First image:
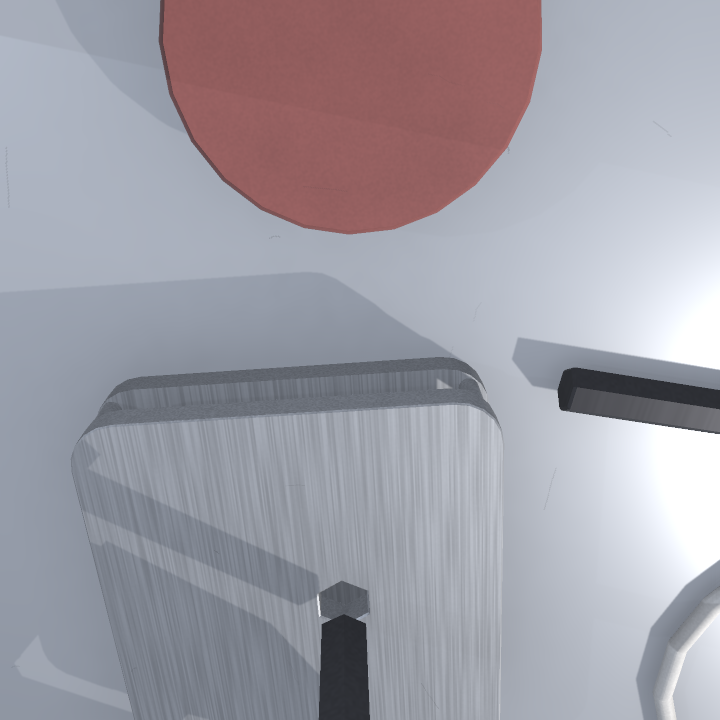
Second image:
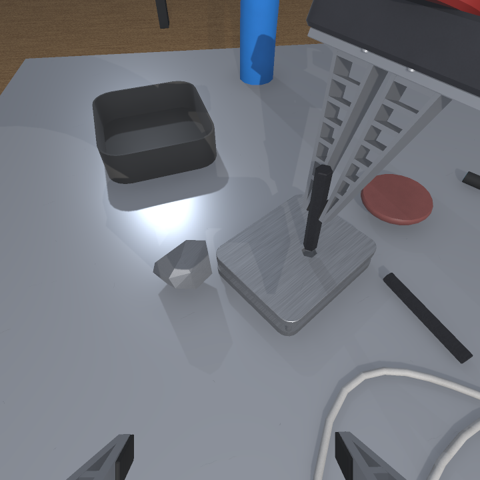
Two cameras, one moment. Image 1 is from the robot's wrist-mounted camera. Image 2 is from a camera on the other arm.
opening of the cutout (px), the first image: (343, 604)
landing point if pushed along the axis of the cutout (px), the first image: (343, 607)

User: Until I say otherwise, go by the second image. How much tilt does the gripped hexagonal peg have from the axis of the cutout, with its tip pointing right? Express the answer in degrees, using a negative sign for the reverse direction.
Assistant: 1

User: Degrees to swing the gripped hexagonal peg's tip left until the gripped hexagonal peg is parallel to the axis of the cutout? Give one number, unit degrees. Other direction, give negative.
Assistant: 1
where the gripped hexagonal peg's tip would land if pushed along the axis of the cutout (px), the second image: (308, 251)
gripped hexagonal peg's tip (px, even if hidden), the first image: (343, 631)
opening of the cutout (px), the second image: (309, 251)

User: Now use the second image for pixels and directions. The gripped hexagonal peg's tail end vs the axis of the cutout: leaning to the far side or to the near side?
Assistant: near side

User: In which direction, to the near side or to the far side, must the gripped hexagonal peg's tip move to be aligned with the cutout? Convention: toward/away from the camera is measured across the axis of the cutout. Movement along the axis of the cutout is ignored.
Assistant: far side
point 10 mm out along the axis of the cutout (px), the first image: (343, 632)
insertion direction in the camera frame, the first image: [-0.02, -0.39, 0.92]
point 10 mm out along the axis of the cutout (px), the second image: (310, 244)
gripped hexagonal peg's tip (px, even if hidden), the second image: (309, 246)

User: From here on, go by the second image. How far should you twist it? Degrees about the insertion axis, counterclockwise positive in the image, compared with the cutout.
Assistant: +4
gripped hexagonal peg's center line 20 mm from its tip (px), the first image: (344, 698)
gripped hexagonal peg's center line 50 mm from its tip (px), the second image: (316, 209)
